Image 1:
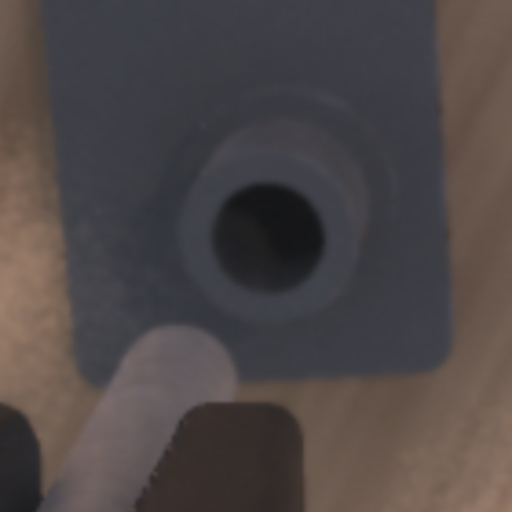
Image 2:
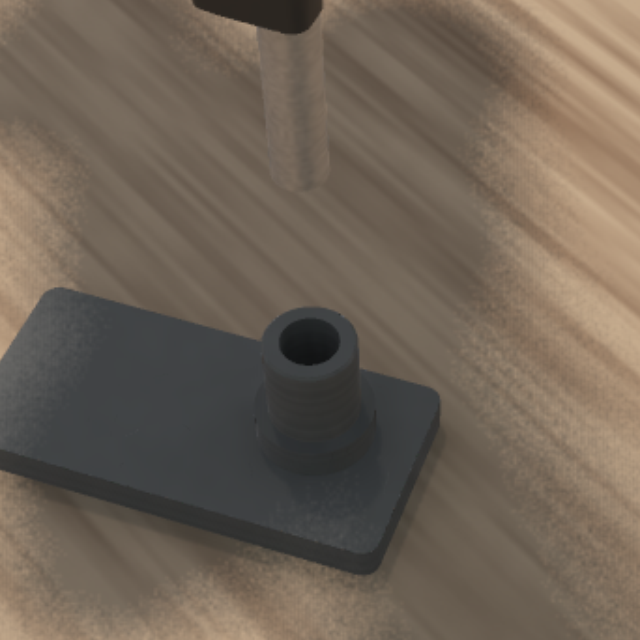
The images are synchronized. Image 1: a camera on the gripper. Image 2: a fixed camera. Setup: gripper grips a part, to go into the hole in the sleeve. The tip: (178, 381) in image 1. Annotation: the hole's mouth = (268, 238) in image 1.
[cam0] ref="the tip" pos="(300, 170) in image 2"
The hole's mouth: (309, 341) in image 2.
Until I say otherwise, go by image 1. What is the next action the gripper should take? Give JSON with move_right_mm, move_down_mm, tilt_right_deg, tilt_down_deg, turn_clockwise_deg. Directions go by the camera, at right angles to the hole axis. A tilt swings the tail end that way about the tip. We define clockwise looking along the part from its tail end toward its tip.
{"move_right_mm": 2.5, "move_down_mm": -1.9, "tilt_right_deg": 0, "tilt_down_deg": 0, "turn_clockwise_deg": 0}
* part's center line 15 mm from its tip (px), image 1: (147, 446)
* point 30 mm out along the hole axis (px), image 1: (227, 330)
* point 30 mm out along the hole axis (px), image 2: (296, 185)
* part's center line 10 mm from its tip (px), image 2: (295, 108)
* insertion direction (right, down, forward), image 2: [-0.03, 0.62, 0.79]
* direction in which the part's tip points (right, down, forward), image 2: [-0.03, 0.62, 0.79]
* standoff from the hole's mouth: 35.5 mm
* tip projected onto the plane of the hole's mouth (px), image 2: (314, 358)
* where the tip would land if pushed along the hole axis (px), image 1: (234, 264)
